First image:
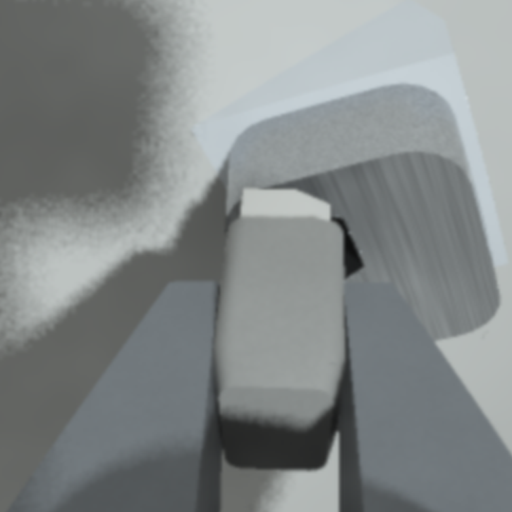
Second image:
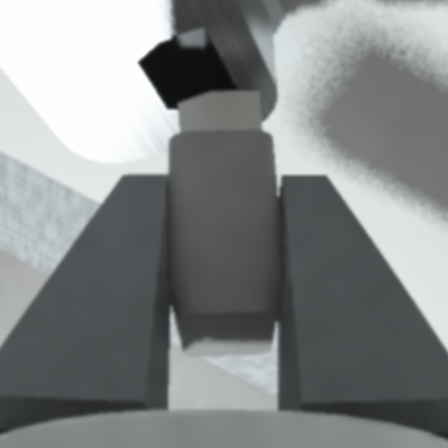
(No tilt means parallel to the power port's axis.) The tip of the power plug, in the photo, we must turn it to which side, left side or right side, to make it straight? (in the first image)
left

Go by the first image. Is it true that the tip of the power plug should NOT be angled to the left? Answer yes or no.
no

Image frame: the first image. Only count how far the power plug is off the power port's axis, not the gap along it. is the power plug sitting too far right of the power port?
no

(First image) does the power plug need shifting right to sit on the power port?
yes

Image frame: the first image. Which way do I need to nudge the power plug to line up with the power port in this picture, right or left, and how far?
Right, 5 mm

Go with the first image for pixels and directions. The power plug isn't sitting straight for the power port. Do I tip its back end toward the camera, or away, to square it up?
Away

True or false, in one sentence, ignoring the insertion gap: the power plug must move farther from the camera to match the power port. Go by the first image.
True, it must move farther from the camera.

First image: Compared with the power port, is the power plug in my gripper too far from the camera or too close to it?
It's too close to the camera.

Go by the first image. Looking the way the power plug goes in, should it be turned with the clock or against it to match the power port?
Against it
